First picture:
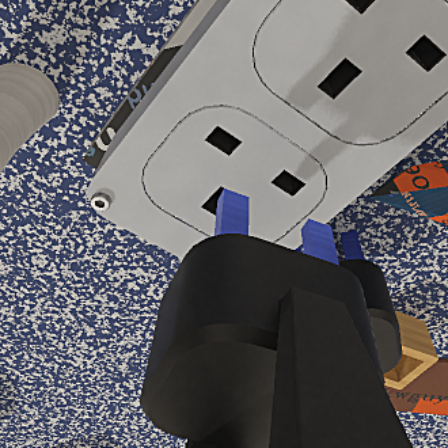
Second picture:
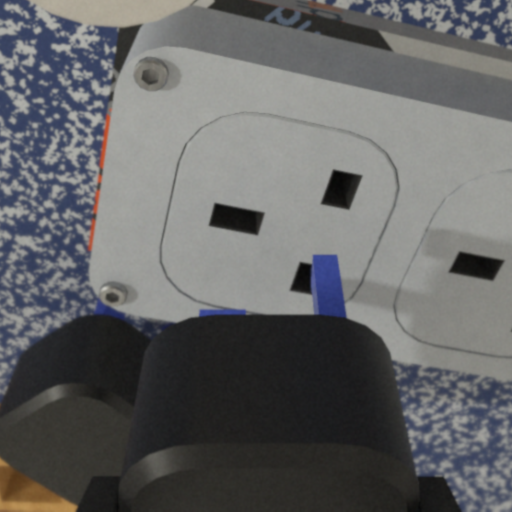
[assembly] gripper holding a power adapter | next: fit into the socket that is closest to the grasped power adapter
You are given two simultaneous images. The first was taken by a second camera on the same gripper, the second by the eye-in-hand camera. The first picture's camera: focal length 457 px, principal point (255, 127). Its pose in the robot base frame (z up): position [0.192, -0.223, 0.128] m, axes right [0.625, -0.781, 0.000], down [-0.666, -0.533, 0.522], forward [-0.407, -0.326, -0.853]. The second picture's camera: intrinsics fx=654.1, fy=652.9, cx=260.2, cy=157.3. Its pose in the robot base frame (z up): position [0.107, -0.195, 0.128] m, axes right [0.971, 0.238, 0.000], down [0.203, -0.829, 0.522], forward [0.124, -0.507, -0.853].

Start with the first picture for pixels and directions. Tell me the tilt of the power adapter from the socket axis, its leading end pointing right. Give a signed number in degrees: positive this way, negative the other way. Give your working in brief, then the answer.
Leading end at (258, 238)
30 mm back along its center line: (259, 350)
If it were straight, that would be at (259, 350)
The difference has a component of 0.0 px left
At about 5.15 px/mm, that's 0.0 / 5.15 = 0.0 mm
Its rear end leans asin(0.0 / 30) = 0° that way
=> 0
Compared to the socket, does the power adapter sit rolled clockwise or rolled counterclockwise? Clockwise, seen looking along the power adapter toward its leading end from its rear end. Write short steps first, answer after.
Across its leading end, its midline runs from (206, 220) to (308, 255)
Matched to the socket, that would run from (212, 211) to (301, 263)
So it's rolled about 14° counterclockwise
=> Counterclockwise
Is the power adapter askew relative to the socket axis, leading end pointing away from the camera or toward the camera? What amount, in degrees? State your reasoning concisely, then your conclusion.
Leading end at (258, 238)
30 mm back along its center line: (259, 350)
If it were straight, that would be at (259, 350)
The difference has a component of 0.0 px away from the camera
At about 3.09 px/mm, that's 0.0 / 3.09 = 0.0 mm
Its rear end leans asin(0.0 / 30) = 0° that way
=> 0°
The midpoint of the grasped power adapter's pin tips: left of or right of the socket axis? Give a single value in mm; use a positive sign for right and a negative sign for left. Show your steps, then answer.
Leading end at (258, 238), socket at (235, 184)
Gap along the axis ≈ 15.0 mm
Pushed straight in, it lands at (258, 199)
Its miss has a component of 23.8 px right
Scale that way ≈ 3.63 px/mm
Offset = 23.8 / 3.63 = 6.6 mm
=> 6.6
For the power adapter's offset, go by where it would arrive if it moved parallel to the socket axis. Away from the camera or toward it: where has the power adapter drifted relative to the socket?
Away from it
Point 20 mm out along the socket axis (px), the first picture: (231, 238)
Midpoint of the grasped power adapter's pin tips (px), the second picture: (266, 315)
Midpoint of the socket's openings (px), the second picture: (275, 226)
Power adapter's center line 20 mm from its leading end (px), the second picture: (267, 413)
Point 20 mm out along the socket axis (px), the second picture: (277, 302)
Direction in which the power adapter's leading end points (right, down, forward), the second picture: [0.00, -0.52, 0.85]
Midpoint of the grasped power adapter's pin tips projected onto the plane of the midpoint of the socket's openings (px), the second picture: (265, 259)
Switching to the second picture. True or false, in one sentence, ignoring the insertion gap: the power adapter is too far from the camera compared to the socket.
True, it is too far from the camera.
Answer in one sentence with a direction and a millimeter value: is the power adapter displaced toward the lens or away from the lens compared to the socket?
It is displaced 7.8 mm away from the lens.
